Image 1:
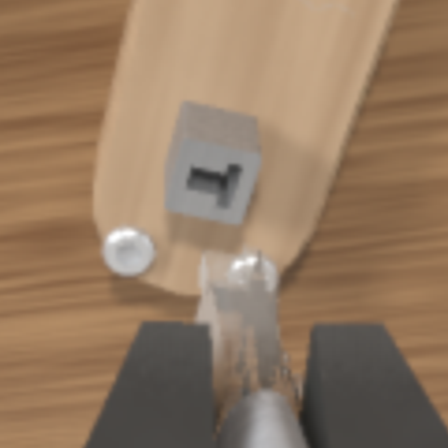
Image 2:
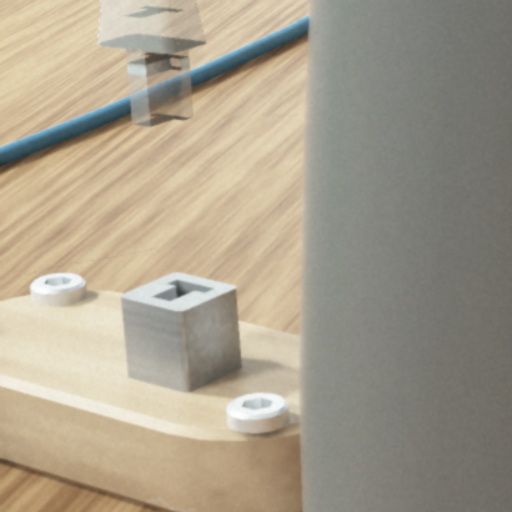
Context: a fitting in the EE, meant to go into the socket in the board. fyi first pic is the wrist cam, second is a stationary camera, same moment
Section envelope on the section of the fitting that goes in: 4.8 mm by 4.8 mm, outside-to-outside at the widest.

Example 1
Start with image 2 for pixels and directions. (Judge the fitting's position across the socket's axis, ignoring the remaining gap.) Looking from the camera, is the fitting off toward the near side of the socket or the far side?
Far side

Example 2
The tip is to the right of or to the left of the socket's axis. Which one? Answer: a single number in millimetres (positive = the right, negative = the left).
-0.6

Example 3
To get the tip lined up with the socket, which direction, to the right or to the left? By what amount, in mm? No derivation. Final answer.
right, 0.6 mm

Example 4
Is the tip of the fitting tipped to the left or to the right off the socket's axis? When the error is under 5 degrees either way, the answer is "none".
none

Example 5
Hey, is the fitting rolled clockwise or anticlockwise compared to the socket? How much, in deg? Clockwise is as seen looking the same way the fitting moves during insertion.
anticlockwise, 3 degrees

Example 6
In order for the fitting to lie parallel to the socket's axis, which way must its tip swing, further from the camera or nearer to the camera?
further
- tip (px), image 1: (227, 264)
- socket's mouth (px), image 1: (212, 182)
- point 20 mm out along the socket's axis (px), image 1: (218, 292)
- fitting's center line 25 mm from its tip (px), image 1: (252, 438)
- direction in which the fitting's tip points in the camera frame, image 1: [-0.04, -0.64, 0.77]
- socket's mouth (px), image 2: (178, 291)
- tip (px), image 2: (158, 120)
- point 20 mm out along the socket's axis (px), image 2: (162, 95)
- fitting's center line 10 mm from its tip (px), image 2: (149, 18)
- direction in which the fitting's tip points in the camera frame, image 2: [0.02, 0.94, 0.34]
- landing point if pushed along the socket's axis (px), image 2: (172, 287)
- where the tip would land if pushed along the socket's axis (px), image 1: (220, 172)
